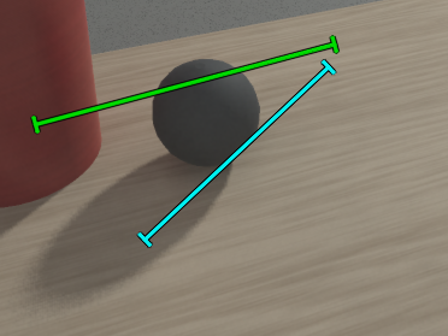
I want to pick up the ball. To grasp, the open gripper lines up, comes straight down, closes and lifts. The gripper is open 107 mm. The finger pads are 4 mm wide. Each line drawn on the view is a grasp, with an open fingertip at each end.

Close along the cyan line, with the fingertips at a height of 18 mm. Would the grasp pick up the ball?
No.
